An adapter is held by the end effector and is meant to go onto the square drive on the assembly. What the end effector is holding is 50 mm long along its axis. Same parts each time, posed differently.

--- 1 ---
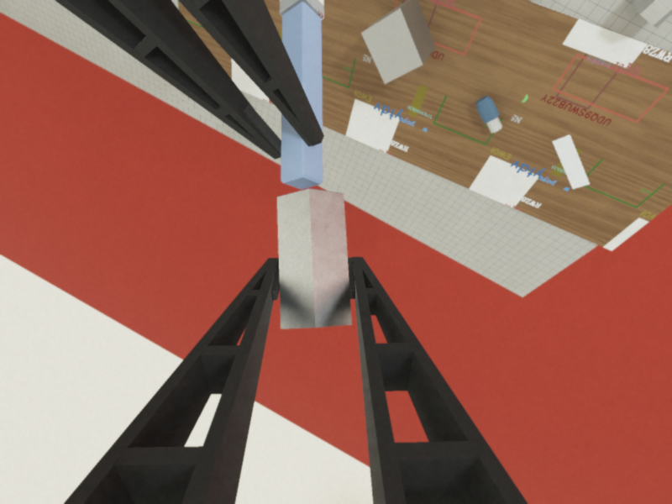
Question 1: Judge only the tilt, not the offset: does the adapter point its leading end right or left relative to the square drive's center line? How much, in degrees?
2 degrees left

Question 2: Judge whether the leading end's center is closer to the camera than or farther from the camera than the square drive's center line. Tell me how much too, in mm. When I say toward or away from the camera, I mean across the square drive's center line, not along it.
0.5 mm closer

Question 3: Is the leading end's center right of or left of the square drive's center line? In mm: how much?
3.8 mm right

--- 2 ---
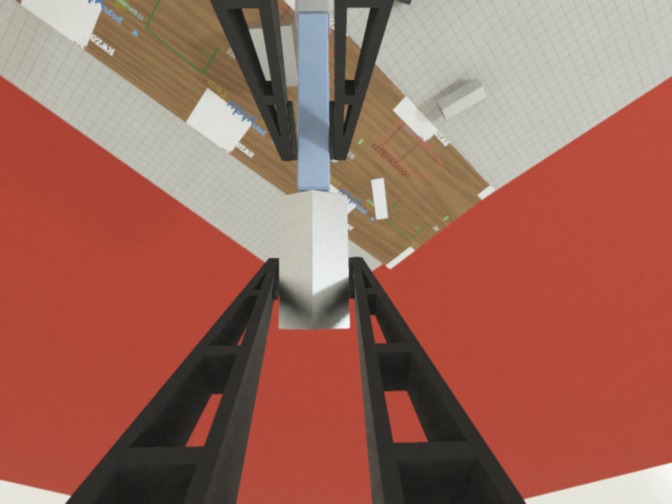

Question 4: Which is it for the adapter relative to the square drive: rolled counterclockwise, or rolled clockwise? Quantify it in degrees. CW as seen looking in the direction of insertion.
0 degrees

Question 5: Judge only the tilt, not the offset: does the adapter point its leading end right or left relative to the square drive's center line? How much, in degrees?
0 degrees

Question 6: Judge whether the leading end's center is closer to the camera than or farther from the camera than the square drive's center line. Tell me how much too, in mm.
0.0 mm

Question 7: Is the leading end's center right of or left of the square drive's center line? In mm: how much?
0.0 mm

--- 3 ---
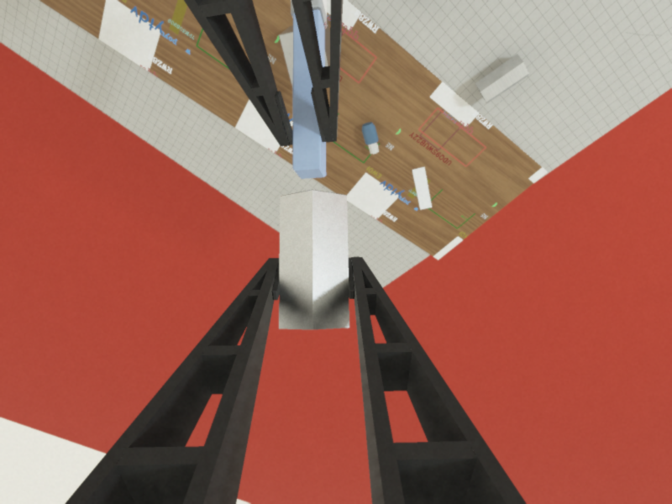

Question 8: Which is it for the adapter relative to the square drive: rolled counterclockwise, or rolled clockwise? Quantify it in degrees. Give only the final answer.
10 degrees clockwise

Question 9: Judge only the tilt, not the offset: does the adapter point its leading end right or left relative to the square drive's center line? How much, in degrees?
0 degrees

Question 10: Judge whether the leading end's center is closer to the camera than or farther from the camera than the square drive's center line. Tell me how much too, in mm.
13.4 mm closer

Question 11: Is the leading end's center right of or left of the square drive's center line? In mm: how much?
1.9 mm right

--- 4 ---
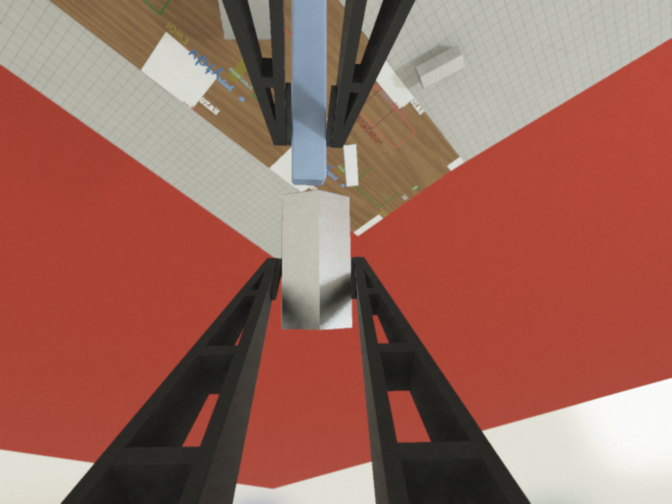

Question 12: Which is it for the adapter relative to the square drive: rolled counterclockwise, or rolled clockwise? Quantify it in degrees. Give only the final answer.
2 degrees clockwise

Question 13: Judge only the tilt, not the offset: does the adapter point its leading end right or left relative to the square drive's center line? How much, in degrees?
0 degrees

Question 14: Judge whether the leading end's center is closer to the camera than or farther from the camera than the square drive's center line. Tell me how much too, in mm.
7.8 mm farther

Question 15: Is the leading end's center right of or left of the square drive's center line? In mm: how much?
2.5 mm right

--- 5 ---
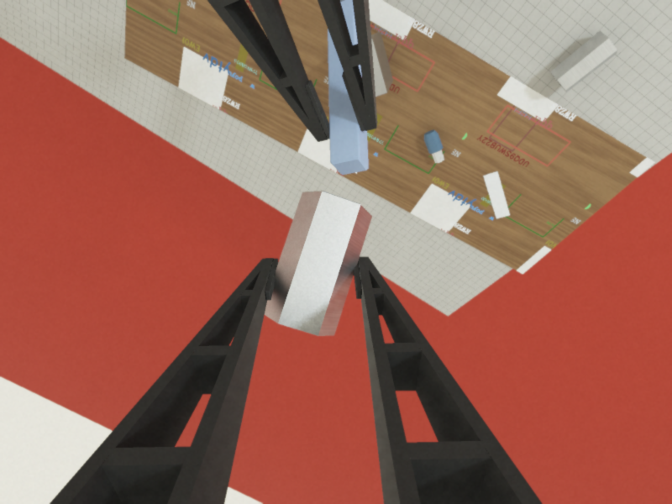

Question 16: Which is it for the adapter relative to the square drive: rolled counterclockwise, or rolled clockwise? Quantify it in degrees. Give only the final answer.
1 degree counterclockwise

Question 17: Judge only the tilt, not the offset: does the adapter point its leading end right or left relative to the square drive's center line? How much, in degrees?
19 degrees right

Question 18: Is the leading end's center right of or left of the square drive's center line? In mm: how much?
5.2 mm left
